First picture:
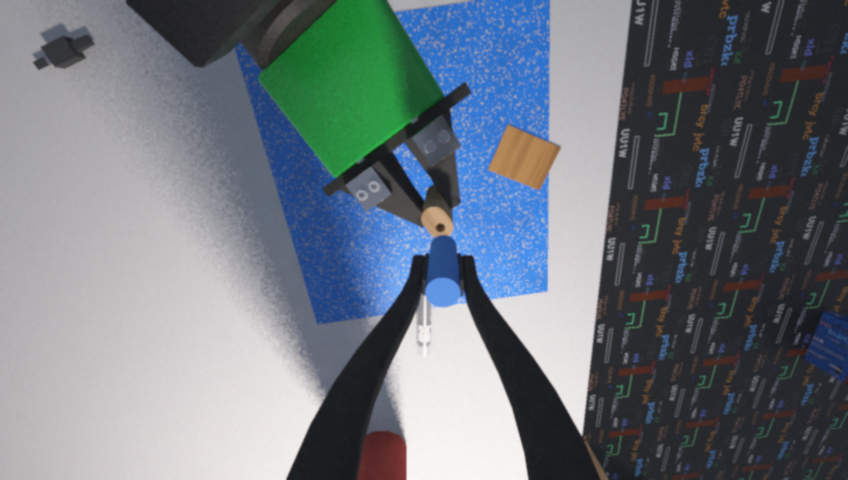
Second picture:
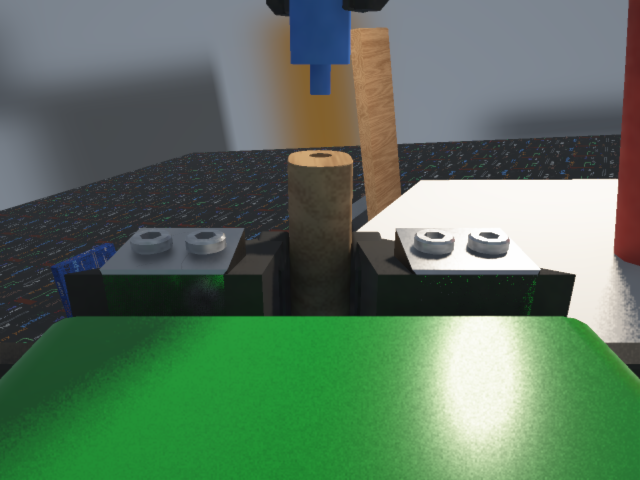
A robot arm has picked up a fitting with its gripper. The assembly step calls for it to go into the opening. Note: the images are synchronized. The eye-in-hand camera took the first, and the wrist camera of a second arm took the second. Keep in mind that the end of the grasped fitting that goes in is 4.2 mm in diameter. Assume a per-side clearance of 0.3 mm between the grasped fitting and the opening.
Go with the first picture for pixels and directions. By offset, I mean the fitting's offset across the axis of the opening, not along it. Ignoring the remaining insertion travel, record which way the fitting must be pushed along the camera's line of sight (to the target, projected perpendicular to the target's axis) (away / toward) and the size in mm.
Toward, 2.4 mm
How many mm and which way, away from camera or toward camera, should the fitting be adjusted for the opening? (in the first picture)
2.4 mm toward the camera.
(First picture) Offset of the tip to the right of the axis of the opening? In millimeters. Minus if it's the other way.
1.6
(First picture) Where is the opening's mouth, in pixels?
(440, 227)
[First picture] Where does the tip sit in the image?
(443, 241)
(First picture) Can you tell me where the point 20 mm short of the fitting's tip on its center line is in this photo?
(443, 261)
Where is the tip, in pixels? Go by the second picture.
(320, 94)
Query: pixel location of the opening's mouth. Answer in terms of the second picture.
(320, 155)
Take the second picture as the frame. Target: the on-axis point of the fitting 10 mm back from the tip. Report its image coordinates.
(320, 42)
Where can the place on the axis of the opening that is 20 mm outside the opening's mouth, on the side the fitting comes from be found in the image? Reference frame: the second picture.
(320, 53)
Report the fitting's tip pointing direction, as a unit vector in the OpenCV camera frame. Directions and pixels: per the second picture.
[0.00, 0.94, 0.35]
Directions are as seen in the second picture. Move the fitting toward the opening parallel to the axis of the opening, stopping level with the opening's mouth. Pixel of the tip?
(320, 152)
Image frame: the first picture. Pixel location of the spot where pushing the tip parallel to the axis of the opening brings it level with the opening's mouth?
(443, 232)
